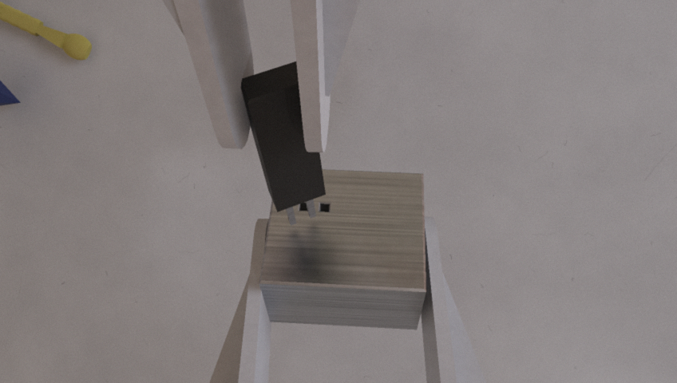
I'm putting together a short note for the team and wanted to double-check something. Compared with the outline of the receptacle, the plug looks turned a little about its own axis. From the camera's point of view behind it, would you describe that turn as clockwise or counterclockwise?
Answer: Counterclockwise
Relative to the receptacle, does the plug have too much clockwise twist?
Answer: No.
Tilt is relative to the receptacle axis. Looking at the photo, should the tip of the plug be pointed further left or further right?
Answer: It should be pointed further left.
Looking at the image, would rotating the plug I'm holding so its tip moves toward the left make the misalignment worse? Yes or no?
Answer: No
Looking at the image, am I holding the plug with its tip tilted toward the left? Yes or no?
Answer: No
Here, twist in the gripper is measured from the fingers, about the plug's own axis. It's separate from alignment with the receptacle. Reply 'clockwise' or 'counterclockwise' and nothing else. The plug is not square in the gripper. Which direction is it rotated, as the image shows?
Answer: counterclockwise
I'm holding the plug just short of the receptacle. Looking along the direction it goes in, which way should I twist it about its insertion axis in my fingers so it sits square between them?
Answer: Clockwise
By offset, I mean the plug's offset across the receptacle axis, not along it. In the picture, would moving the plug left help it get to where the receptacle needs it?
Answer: No
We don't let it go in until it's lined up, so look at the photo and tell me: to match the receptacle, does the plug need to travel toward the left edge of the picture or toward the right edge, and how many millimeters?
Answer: Toward the right edge, 2 mm
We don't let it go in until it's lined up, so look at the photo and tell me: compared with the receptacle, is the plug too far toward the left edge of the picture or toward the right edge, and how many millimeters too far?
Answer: Toward the left edge, 2 mm
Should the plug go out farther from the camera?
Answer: Yes
